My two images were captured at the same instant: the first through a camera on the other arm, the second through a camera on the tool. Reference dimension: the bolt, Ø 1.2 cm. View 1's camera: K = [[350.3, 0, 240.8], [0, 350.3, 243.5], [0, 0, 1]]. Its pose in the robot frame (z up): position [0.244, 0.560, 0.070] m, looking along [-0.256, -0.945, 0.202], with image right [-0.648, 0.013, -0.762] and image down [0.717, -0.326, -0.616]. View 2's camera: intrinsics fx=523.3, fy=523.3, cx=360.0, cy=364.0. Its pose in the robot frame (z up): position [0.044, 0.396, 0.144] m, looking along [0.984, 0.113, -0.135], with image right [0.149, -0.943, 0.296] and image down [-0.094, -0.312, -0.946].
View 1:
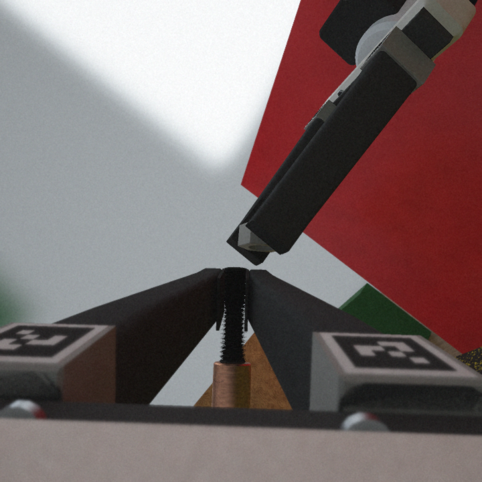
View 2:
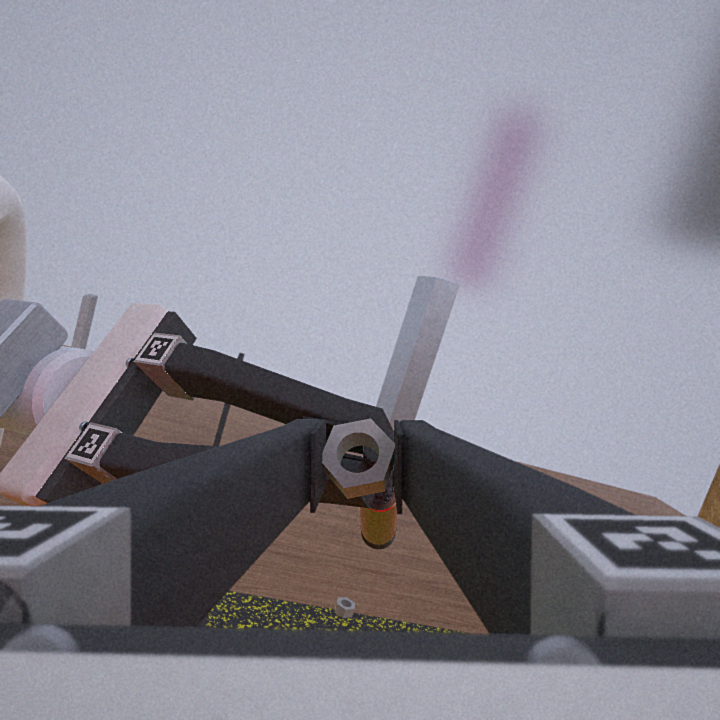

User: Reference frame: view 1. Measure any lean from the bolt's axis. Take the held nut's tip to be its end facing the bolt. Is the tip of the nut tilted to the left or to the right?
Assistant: The tip is tilted to the left.
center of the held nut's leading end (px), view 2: x=360, y=464
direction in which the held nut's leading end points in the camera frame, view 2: [0.08, 0.51, 0.85]
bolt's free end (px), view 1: x=235, y=268
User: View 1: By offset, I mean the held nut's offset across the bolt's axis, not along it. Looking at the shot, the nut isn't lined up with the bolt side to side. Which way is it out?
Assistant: Right
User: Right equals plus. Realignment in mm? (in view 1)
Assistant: -11.7 mm
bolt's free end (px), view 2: x=380, y=446
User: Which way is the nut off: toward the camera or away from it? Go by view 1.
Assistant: Toward the camera, 2.4 mm.
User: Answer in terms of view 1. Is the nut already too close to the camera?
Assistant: Yes
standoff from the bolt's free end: 9.8 mm
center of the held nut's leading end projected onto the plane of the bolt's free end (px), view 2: x=361, y=476
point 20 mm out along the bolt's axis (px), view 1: x=237, y=228
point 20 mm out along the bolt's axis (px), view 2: x=381, y=419
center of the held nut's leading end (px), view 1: x=261, y=248
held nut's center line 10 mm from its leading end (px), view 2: x=357, y=452
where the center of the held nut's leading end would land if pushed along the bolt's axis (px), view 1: x=260, y=268
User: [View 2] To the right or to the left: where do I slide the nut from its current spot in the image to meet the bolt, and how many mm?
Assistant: To the right, 6.3 mm
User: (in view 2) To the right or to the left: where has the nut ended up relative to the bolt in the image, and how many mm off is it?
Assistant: To the left, 6.3 mm
